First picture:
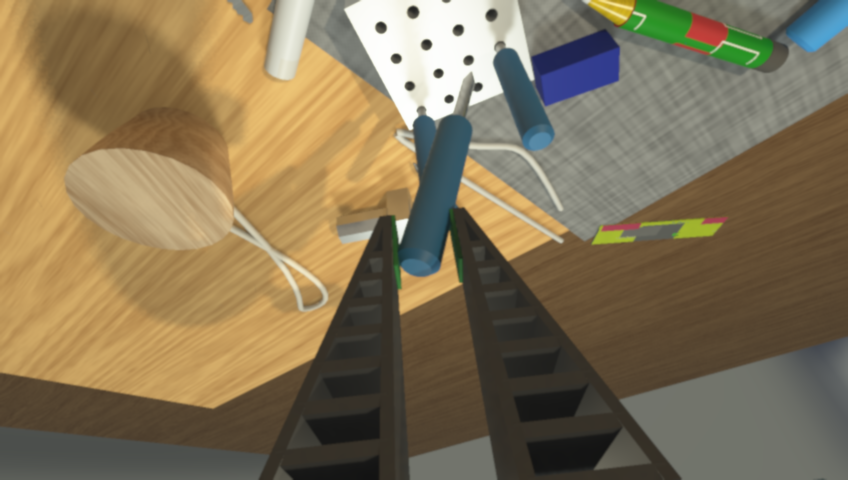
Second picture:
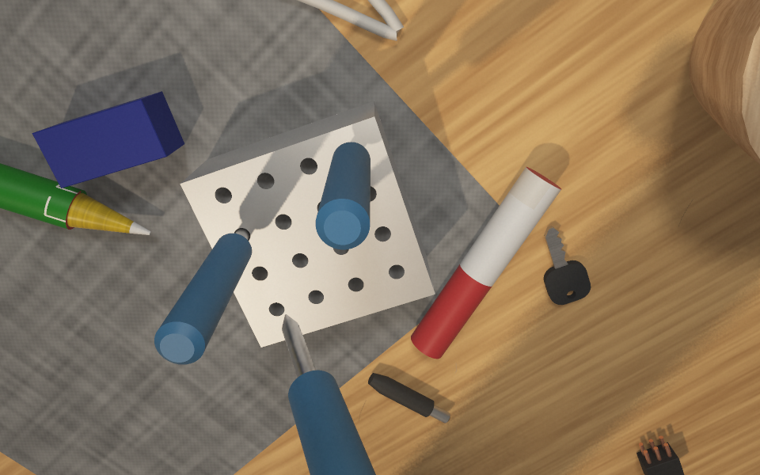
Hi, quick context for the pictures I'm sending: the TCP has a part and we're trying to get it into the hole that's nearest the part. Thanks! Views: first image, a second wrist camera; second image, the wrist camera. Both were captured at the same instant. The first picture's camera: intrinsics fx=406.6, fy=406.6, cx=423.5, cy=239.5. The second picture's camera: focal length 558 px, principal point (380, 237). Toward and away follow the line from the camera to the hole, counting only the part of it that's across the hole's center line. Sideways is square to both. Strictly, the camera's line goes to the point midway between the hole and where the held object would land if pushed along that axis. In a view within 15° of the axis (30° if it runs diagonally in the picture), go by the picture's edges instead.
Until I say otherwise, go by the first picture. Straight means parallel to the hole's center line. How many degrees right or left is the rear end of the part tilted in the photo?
17° left.
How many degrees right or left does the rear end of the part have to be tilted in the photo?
17° right.
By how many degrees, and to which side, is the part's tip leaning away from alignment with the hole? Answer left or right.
17 degrees, right
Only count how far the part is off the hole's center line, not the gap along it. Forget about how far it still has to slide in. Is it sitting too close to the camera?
Yes
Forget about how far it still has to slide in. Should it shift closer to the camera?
No
